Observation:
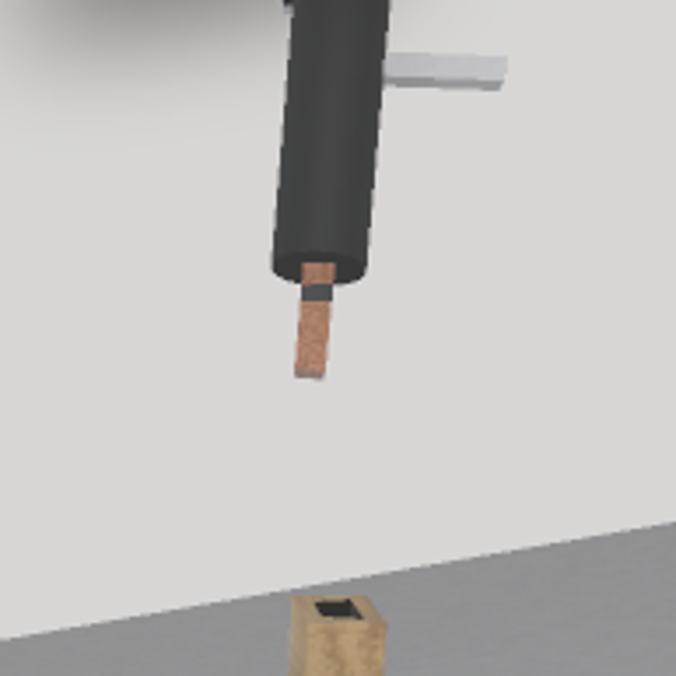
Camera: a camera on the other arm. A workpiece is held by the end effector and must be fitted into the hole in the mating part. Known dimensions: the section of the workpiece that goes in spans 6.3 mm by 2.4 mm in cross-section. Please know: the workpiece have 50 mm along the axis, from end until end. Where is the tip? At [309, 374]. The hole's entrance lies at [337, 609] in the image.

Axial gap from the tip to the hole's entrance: 17.0 mm
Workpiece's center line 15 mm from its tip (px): [326, 176]
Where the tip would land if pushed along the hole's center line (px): [299, 589]

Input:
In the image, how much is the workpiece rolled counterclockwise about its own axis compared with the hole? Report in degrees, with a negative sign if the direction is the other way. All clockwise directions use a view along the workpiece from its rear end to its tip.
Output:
-7

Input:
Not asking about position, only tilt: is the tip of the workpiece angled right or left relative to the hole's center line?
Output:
Left
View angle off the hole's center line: 78°

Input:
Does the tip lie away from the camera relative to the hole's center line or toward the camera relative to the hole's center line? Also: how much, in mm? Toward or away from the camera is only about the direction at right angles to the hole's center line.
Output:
Away, 7.0 mm

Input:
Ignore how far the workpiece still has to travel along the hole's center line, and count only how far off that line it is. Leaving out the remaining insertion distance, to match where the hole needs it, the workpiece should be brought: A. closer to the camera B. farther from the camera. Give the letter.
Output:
A

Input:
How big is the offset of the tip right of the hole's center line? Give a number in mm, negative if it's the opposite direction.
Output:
-3.0

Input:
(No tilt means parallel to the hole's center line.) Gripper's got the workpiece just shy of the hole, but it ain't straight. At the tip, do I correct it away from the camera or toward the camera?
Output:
Away

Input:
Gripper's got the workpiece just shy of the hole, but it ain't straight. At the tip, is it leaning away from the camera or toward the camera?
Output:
Toward
